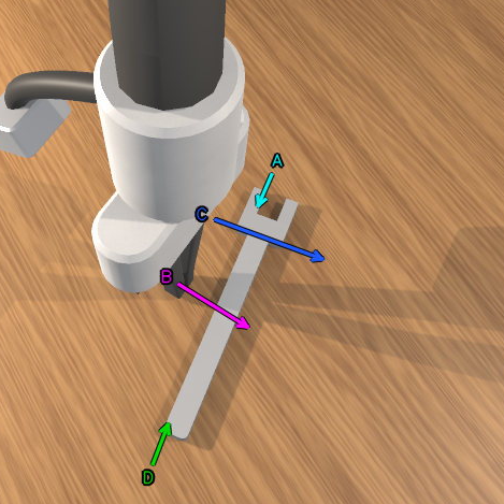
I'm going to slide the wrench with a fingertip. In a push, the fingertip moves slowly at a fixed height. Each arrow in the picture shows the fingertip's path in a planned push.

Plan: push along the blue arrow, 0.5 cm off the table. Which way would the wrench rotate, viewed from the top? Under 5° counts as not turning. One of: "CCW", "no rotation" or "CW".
CW

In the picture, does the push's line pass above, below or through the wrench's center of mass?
Above it

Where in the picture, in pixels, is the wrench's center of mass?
[233, 297]

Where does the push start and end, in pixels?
From [215, 219] to [321, 258]
